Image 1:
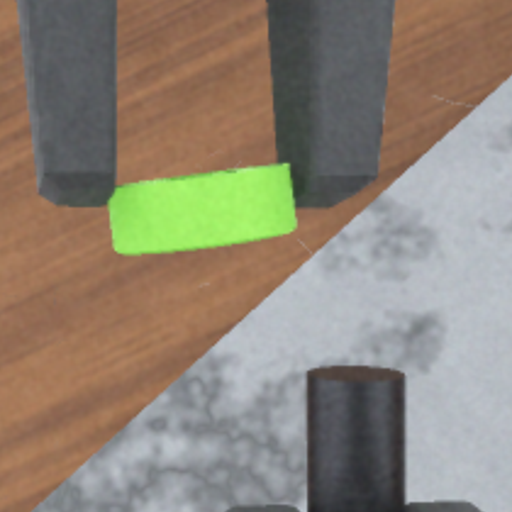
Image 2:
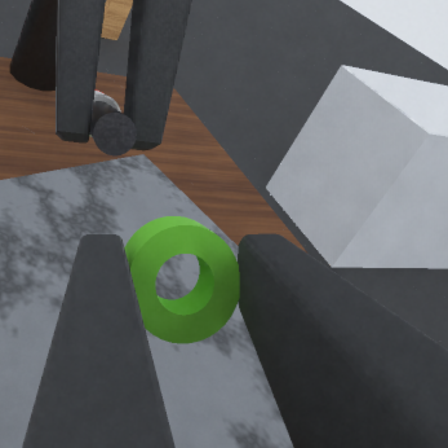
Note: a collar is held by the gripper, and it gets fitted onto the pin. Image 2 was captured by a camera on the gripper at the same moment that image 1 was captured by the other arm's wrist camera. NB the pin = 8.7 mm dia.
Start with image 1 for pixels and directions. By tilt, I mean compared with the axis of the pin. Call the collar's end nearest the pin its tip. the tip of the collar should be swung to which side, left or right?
left
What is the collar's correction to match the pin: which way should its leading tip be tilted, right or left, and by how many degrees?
Left, 7 degrees
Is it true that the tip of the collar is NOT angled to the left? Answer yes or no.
yes
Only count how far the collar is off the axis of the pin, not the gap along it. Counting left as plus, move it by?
-14.6 mm
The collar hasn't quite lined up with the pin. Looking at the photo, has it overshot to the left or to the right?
It has overshot to the left.
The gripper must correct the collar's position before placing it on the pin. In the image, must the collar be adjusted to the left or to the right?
To the right
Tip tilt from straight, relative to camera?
2° away from the camera.
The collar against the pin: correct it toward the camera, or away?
toward the camera
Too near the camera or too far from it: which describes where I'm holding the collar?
Too far from it.
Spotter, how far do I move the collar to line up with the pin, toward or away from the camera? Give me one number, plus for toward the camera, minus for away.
+20.8 mm
